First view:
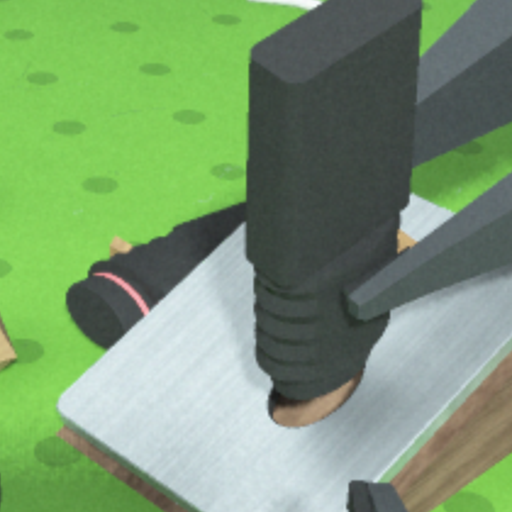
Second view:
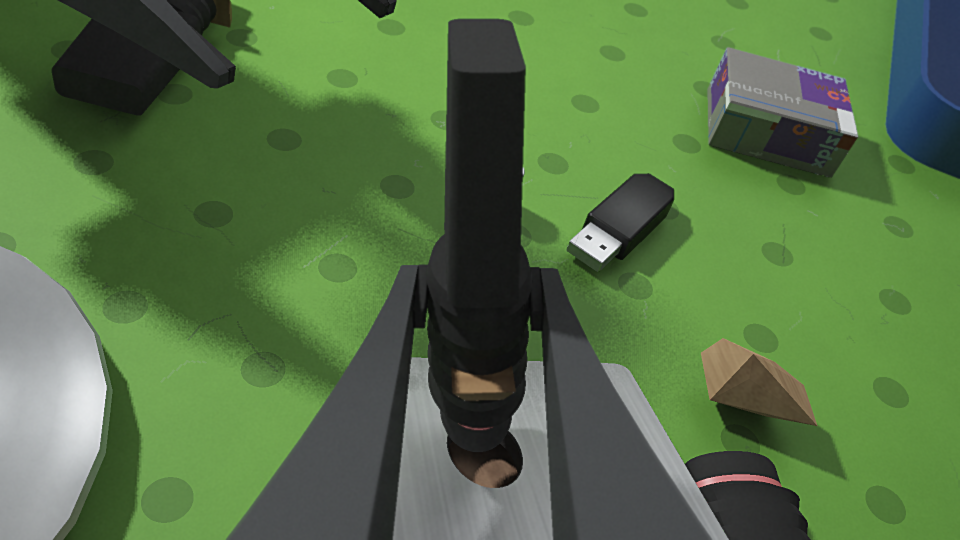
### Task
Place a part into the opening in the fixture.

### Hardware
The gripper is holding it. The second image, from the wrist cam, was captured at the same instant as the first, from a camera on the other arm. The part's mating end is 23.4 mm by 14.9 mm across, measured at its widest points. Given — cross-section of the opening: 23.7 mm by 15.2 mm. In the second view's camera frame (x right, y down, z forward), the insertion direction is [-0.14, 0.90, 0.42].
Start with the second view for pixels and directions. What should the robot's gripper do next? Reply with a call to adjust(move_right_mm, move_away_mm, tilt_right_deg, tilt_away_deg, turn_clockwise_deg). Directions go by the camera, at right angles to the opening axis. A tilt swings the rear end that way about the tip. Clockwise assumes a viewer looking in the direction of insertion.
adjust(3.1, 0.8, 6, 8, -6)
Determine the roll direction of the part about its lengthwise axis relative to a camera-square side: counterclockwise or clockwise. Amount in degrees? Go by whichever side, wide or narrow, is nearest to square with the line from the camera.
Counterclockwise, 4°
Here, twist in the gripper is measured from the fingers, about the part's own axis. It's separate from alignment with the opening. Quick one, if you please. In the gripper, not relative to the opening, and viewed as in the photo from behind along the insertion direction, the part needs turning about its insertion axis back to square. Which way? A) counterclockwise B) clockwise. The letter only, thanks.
B
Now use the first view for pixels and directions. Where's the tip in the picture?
[321, 362]
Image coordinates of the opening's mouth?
[316, 383]
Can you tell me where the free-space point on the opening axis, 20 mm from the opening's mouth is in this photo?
[301, 319]
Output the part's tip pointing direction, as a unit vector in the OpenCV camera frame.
[0.07, 0.55, 0.84]
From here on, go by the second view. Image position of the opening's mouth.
[484, 449]
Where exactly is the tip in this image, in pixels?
[475, 414]
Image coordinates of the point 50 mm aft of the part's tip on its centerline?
[480, 199]
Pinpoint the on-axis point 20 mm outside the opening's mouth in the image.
[498, 370]
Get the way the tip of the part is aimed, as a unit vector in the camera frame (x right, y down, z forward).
[-0.02, 0.85, 0.53]
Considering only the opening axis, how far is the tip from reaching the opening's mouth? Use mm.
9 mm
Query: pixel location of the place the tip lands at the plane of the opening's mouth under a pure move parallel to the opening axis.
[470, 449]
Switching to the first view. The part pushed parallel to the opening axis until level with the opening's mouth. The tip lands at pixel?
[328, 390]
